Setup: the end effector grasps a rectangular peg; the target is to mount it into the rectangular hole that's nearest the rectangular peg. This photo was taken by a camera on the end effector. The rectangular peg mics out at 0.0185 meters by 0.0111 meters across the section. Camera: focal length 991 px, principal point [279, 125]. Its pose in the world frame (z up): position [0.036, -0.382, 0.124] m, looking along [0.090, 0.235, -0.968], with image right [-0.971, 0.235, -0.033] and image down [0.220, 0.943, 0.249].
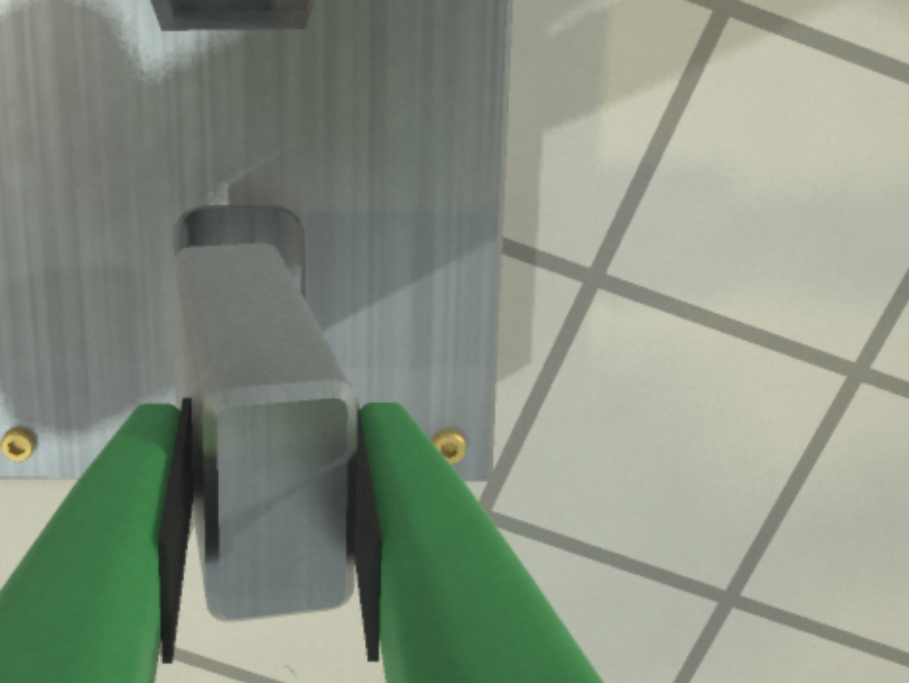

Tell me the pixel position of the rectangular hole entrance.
[240, 297]
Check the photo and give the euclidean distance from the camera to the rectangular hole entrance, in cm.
11.5 cm
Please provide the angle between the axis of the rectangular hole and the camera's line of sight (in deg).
25
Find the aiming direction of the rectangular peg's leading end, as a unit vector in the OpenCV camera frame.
[-0.17, -0.19, 0.97]
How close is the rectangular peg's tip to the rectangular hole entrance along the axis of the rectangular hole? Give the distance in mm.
9.7 mm
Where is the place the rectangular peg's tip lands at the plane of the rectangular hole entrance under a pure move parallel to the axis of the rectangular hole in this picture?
[234, 288]
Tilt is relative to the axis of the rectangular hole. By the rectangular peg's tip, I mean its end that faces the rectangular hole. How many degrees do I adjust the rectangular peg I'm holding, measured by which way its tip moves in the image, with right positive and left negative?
11°
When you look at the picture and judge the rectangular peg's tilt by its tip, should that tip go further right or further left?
The tip should go further right.
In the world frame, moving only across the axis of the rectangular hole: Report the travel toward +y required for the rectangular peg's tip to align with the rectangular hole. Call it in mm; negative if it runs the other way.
1.2
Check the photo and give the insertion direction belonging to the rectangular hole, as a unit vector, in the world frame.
[0.00, 0.00, -1.00]
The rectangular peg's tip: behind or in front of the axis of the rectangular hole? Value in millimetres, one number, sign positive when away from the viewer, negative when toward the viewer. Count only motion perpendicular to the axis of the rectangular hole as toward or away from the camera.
-0.9
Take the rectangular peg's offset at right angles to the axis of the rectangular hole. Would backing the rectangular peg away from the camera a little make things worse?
No
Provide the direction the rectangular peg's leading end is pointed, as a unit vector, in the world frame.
[0.21, 0.01, -0.98]
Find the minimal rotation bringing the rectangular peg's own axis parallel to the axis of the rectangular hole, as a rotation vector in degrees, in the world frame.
[0, 12, 0]
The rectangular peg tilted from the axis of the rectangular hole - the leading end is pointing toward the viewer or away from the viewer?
Away
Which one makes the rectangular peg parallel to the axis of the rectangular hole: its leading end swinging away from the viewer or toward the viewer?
Toward
